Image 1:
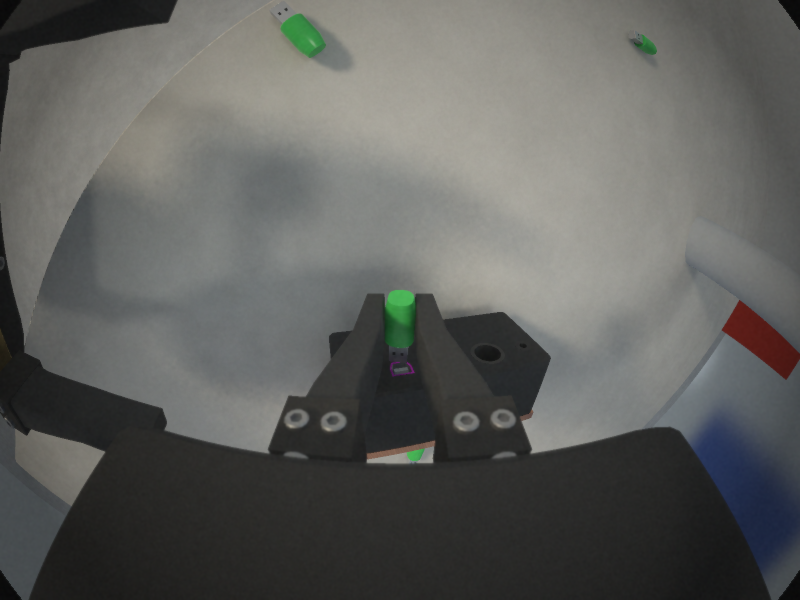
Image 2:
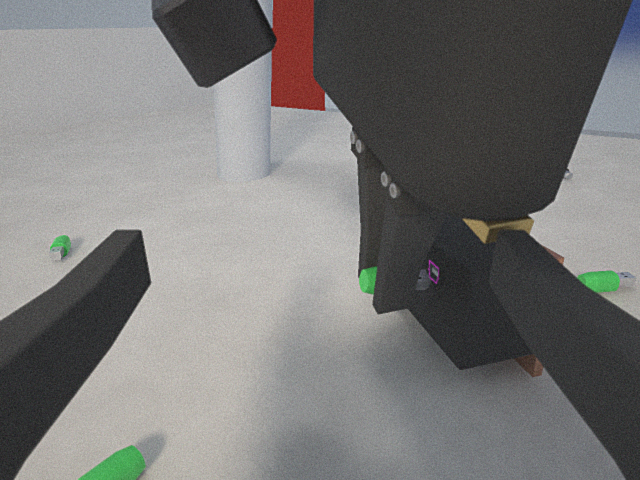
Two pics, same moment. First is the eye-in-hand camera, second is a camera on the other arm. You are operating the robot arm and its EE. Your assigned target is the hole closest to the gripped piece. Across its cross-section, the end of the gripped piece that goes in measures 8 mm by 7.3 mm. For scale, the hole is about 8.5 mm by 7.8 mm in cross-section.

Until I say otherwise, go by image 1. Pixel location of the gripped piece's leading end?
(398, 356)
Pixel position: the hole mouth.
(401, 368)
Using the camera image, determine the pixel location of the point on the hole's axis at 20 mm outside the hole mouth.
(401, 331)
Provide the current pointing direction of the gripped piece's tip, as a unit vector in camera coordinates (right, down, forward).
[-0.03, 0.79, 0.61]
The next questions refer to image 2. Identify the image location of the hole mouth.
(433, 272)
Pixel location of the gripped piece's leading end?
(425, 280)
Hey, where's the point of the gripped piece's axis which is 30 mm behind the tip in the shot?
(370, 281)
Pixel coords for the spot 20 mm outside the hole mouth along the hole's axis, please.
(395, 278)
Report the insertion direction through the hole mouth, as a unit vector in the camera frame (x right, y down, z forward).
[0.96, -0.14, 0.23]
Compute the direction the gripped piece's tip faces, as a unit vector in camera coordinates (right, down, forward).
[0.95, 0.02, 0.33]
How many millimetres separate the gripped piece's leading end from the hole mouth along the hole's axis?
4.0 mm
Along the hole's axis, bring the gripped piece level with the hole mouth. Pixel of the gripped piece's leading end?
(433, 279)
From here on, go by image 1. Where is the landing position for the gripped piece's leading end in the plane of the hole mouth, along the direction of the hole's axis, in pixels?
(398, 363)
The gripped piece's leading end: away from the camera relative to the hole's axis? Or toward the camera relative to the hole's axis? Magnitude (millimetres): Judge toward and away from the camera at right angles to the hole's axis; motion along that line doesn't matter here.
away, 3.5 mm
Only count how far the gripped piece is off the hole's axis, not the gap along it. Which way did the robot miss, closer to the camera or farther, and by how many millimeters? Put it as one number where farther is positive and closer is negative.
+3.5 mm
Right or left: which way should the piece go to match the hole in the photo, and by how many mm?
Right, 1.1 mm
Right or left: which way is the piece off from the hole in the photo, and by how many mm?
Left, 1.1 mm
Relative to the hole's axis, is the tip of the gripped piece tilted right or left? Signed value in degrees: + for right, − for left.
-1
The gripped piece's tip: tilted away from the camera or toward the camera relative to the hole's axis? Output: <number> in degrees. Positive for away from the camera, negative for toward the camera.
11
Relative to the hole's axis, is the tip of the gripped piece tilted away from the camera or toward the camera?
away
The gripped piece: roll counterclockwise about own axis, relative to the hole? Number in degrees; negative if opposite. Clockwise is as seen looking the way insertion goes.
-21
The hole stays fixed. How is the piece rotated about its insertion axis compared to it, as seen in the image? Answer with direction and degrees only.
clockwise 21 degrees
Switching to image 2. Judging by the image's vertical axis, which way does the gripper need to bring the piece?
Up
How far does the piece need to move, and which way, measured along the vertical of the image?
3.2 mm toward the top
